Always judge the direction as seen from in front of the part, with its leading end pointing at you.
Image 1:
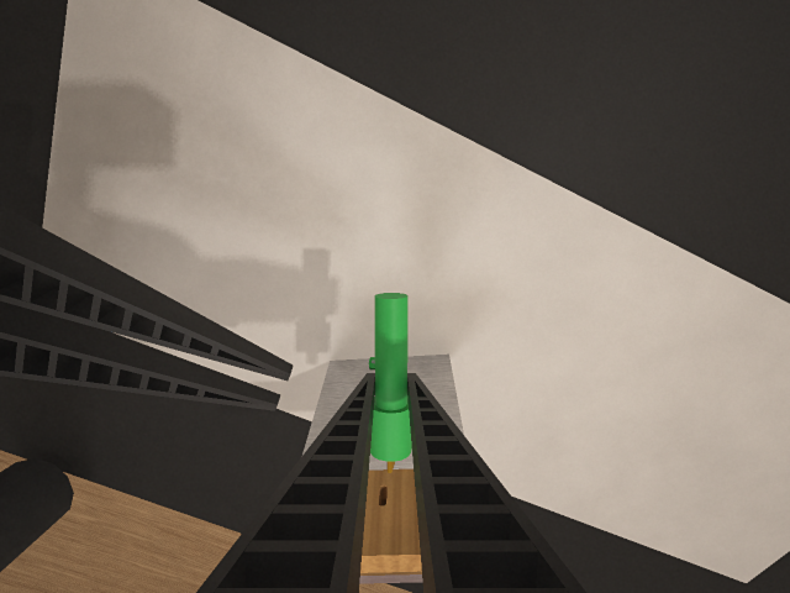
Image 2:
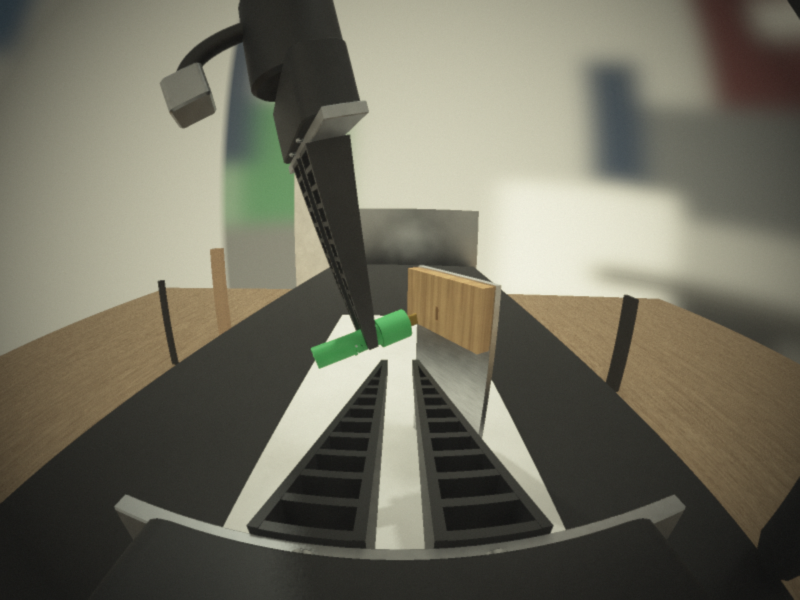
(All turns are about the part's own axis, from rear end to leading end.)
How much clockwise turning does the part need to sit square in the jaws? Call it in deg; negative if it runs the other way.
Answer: 11
